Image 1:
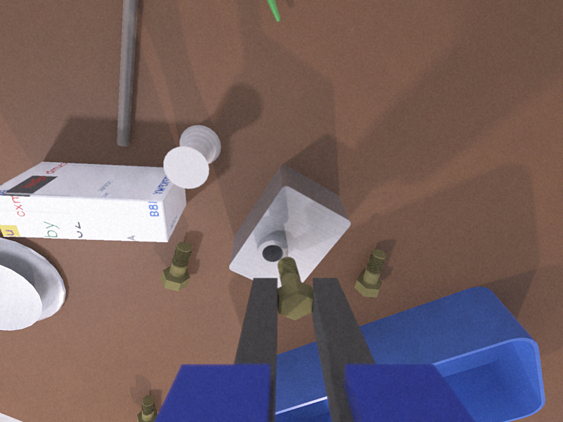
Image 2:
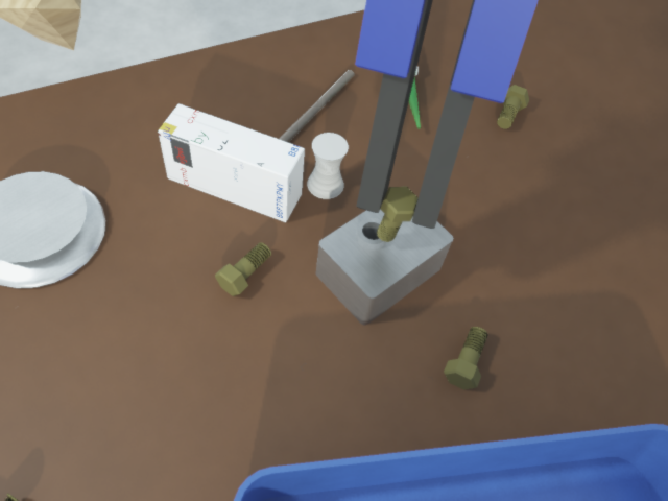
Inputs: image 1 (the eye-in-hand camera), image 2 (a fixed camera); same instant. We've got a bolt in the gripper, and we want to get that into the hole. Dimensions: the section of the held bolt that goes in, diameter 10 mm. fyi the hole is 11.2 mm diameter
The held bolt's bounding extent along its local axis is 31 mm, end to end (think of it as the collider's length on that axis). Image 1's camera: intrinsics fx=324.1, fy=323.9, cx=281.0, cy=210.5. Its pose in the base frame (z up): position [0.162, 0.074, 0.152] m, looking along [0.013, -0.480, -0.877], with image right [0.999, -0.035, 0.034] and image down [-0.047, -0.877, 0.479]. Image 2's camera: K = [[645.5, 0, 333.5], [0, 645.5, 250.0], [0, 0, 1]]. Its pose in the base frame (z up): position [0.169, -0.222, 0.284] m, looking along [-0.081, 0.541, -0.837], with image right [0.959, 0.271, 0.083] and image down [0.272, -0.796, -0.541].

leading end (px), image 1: [286, 263]
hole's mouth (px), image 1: [272, 253]
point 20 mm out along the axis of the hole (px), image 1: [273, 278]
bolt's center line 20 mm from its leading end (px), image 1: [292, 290]
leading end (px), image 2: [386, 234]
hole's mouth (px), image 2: [372, 230]
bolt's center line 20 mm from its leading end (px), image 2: [396, 212]
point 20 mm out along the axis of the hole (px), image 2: [378, 207]
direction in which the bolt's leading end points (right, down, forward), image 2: [-0.18, 0.51, 0.84]
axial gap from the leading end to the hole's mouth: 5.0 mm
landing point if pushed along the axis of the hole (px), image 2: [384, 239]
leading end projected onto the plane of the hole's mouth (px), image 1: [286, 258]
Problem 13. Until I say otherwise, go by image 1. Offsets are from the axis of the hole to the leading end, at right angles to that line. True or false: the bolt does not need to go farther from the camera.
True
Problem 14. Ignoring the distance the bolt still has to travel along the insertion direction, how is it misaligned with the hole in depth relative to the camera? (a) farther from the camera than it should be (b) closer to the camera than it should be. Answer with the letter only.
a
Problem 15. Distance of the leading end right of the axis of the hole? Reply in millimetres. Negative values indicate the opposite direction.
7.0
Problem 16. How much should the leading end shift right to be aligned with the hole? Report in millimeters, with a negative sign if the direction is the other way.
-7.0
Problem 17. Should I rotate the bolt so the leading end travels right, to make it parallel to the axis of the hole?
yes
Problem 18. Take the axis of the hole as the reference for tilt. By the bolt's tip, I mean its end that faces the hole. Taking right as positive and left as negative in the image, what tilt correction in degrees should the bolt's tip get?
6°
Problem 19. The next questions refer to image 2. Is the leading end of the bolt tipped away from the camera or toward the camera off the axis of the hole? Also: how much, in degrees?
0°
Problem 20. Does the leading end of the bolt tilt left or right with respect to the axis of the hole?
left
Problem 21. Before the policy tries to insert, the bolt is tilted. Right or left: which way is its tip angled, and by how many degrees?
Left, 6 degrees
